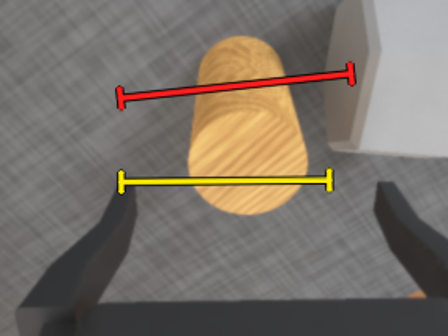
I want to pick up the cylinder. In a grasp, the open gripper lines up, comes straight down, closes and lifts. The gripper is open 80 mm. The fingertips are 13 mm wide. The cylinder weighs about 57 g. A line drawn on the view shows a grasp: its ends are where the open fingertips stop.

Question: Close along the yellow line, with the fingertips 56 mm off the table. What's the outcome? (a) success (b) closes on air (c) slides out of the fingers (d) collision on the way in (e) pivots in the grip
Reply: c
